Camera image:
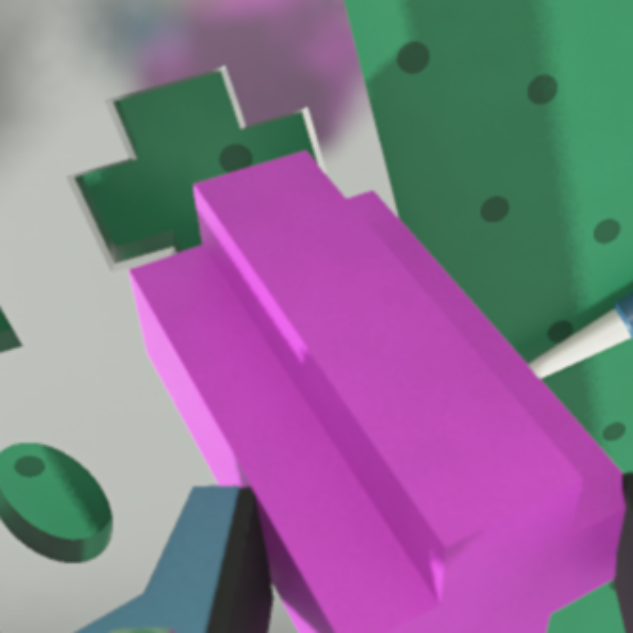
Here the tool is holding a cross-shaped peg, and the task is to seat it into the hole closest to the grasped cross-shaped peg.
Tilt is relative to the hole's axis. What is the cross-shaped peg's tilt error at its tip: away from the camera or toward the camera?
The tip is off by 10° toward the camera.

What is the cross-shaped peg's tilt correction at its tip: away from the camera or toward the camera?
The tip needs 10° away from the camera.

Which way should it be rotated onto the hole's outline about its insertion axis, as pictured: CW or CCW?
CCW

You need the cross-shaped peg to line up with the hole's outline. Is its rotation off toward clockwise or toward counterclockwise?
It's off toward clockwise.

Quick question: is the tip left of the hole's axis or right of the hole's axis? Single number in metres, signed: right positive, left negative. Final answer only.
+0.007

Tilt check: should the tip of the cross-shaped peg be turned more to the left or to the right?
right

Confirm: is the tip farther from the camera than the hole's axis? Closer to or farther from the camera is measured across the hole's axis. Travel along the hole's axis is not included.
no

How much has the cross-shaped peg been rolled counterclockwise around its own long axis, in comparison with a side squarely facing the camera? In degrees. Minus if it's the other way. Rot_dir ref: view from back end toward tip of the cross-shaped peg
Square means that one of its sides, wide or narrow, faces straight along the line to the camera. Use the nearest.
-21
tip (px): (261, 270)
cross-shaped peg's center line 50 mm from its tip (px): (421, 498)
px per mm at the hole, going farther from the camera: 4.9
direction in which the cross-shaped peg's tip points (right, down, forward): [-0.52, -0.61, 0.60]
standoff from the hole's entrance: 0.031 m
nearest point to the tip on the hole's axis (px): (216, 284)
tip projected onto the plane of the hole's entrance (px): (245, 179)
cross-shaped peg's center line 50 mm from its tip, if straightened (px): (300, 492)
